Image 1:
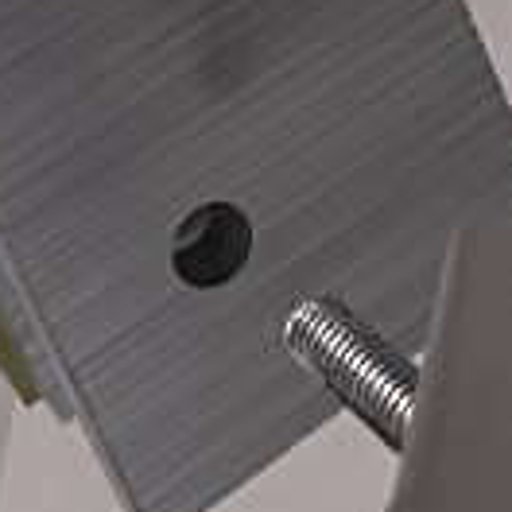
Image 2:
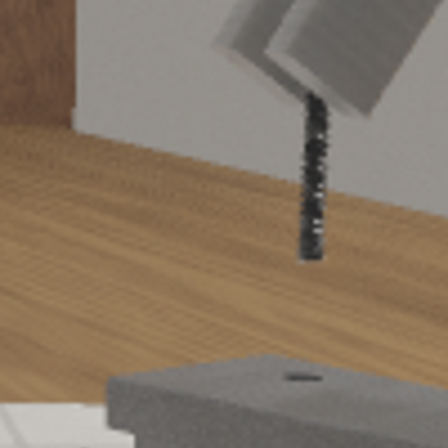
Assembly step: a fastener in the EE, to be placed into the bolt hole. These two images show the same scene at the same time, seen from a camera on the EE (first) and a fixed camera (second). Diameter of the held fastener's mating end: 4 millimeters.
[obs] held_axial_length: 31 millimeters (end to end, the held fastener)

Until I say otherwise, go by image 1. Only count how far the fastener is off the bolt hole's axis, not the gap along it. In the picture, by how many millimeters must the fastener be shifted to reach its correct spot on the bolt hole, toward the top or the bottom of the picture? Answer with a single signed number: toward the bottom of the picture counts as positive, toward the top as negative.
+0.6 mm
